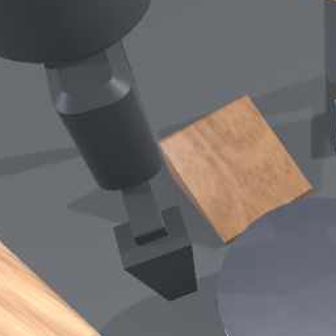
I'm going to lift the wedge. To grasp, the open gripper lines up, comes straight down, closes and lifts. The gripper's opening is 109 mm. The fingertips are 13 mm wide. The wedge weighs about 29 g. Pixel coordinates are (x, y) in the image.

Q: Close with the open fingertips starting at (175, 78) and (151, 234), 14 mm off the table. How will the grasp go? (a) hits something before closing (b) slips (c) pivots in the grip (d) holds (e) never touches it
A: b
